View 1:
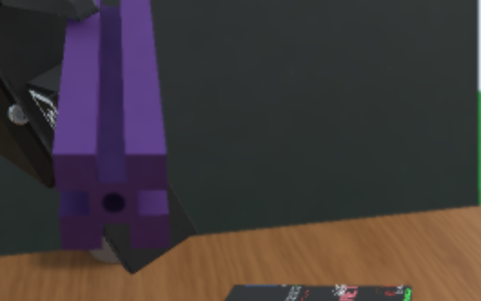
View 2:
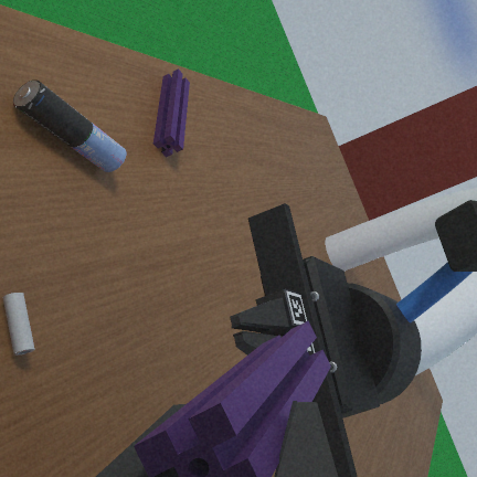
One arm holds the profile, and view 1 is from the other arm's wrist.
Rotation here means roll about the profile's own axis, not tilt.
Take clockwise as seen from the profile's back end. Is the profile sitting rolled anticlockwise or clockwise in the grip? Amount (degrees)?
25° anticlockwise
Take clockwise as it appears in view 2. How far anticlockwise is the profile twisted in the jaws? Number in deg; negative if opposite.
25
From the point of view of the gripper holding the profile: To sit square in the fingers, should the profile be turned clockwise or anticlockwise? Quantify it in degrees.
25° clockwise
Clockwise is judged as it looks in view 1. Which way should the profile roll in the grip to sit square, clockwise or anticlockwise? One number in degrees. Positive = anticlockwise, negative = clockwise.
25
